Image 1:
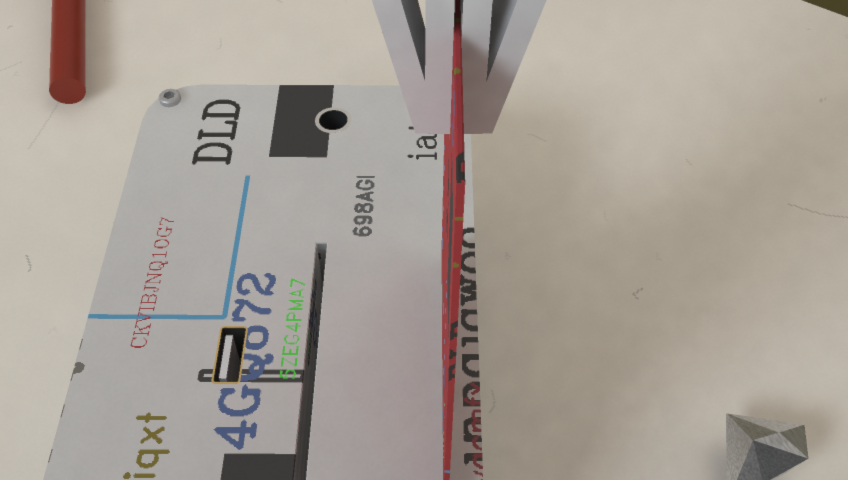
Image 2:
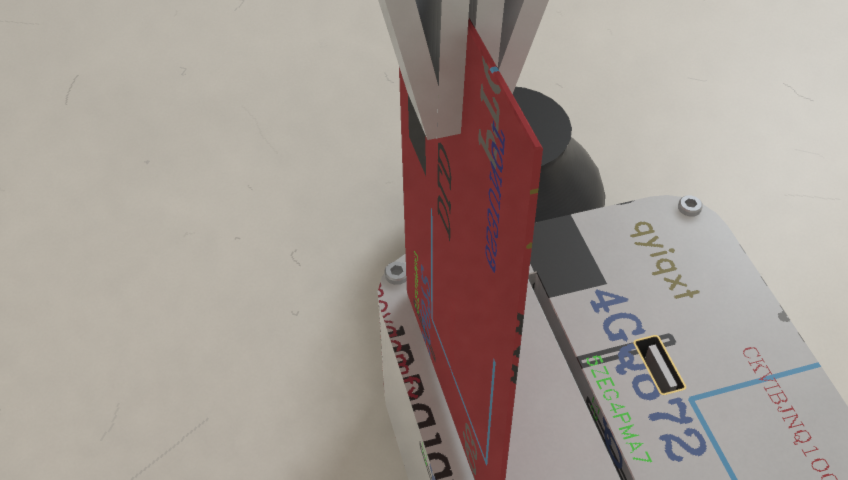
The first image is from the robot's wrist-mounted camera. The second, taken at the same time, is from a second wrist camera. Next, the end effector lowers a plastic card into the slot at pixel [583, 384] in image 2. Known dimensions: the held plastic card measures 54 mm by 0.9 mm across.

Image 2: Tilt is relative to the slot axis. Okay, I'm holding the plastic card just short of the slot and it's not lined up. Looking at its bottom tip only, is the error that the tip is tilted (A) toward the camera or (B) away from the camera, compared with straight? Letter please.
A

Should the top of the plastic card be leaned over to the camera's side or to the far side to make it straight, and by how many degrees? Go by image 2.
To the camera's side, 2.0 degrees.

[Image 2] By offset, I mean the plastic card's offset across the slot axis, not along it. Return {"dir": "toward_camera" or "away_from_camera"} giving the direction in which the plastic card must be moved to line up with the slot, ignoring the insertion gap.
{"dir": "away_from_camera"}

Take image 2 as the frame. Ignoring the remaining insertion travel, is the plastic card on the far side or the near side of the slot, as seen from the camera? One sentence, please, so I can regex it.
It is on the near side.

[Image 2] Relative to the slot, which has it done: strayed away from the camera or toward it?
toward

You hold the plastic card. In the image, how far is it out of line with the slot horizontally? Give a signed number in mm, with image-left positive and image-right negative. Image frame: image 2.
+24.2 mm
